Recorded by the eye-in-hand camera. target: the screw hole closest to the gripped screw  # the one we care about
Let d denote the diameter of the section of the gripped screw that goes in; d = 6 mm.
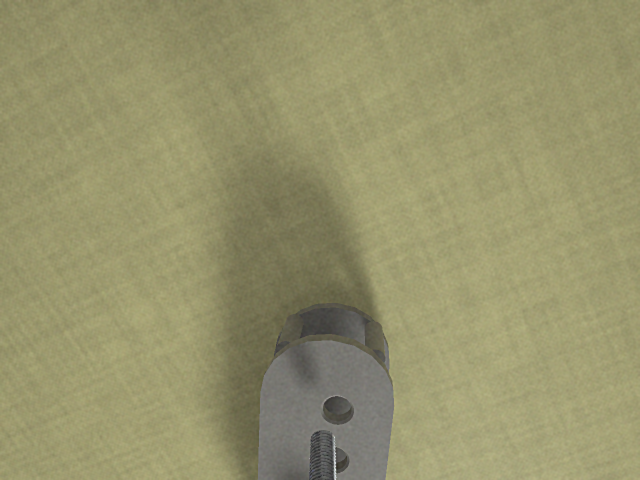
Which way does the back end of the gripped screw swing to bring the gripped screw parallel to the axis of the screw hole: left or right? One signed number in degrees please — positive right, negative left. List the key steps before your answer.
Leading end at (322, 439)
10 mm back along its center line: (322, 472)
If it were straight, that would be at (319, 469)
The difference has a component of 3.5 px right
At about 4.62 px/mm, that's 3.5 / 4.62 = 0.8 mm
Its back end leans asin(0.8 / 10) = 5° that way, so its leading end points left
So: -5
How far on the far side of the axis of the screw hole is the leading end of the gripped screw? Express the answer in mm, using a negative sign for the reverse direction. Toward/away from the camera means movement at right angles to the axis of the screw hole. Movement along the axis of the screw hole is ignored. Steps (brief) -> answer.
Leading end at (322, 439), screw hole at (337, 410)
Gap along the axis ≈ 6.7 mm
Pushed straight in, it lands at (324, 421)
Its miss has a component of 12.5 px away from the camera
Scale that way ≈ 3.47 px/mm
Offset = 12.5 / 3.47 = 3.6 mm
So: +3.6
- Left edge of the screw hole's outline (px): (322, 408)
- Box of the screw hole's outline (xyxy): [322, 397, 351, 422]
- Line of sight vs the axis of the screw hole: 35°
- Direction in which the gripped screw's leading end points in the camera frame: [0.01, -0.32, 0.95]
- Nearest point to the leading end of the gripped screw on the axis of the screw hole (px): (335, 427)
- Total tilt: 5°
